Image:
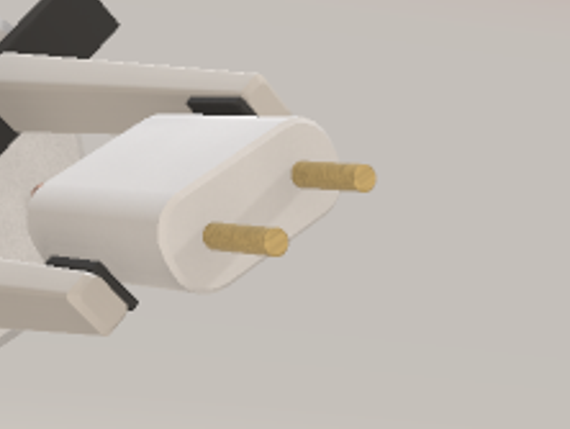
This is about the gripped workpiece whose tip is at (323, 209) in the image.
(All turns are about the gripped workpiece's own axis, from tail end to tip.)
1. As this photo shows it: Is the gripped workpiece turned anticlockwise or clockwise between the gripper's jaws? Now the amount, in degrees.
15° clockwise
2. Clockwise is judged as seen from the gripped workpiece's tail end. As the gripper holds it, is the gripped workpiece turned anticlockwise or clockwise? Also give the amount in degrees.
15° anticlockwise
